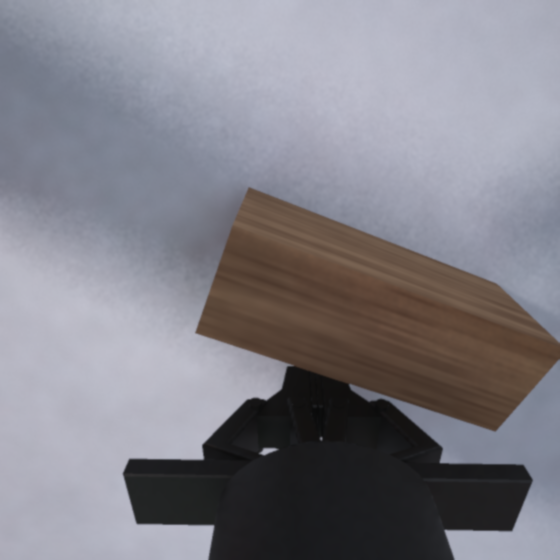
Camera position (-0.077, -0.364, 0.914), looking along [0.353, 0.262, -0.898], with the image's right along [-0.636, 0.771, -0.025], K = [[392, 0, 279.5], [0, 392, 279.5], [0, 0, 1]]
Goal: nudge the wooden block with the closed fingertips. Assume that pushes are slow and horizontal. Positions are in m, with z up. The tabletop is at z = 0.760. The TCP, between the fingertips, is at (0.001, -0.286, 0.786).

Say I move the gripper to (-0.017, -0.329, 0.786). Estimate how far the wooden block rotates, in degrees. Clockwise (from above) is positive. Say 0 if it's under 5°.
19
